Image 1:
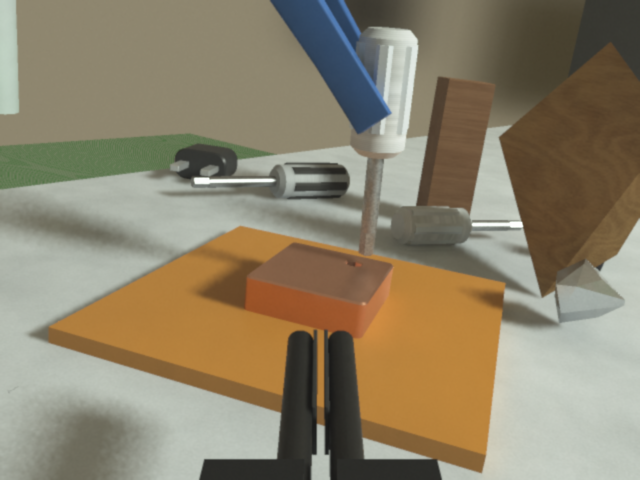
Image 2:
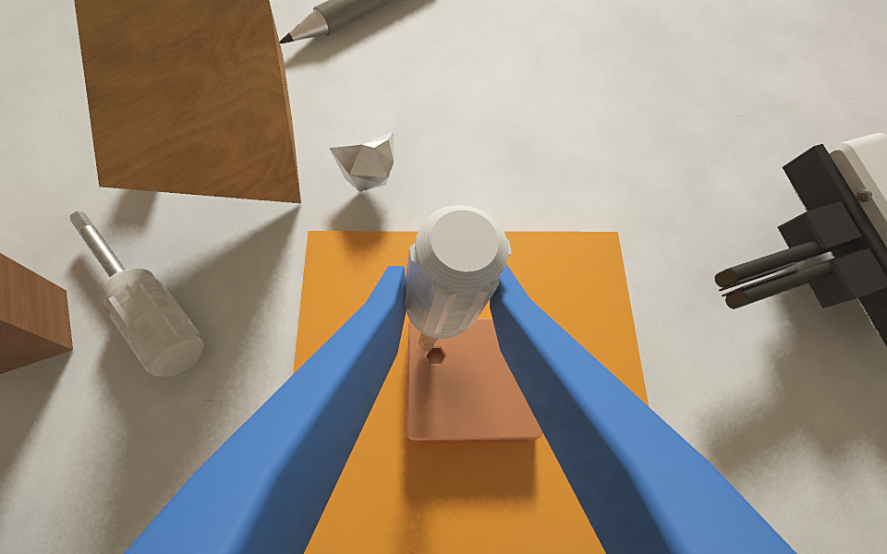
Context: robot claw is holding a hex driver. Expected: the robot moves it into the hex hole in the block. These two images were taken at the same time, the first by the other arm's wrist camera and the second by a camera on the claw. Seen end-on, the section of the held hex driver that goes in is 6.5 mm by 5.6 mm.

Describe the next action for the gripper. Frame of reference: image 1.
Swing the hex driver's top 2° right and 5° away from the camera, pivoting on its tip. Shift the hex driver 4.4 mm left and 2.6 mm toward the camera. Then guide it straight in.
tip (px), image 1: [365, 253]
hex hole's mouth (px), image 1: [353, 263]
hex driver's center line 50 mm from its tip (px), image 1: [378, 132]
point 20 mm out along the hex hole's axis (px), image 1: [360, 216]
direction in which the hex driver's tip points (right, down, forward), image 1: [-0.07, 0.93, 0.37]
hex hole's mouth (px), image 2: [435, 355]
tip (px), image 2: [426, 343]
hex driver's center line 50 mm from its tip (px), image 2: [443, 298]
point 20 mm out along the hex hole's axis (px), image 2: [436, 340]
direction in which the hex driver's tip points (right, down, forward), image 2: [-0.12, 0.38, 0.92]
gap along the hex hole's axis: 4.0 mm
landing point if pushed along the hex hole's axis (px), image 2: [426, 345]
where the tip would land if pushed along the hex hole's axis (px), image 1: [364, 262]

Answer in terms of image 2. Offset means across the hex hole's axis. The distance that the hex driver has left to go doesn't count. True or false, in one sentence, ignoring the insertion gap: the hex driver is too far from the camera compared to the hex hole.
True, it is too far from the camera.

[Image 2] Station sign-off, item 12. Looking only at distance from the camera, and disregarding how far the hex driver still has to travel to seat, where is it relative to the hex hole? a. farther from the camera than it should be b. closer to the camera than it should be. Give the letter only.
a

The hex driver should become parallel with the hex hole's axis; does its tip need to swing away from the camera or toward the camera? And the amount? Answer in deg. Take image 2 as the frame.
toward, 1°

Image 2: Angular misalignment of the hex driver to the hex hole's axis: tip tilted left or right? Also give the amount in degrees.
left, 5°

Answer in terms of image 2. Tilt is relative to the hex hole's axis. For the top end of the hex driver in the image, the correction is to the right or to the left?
left
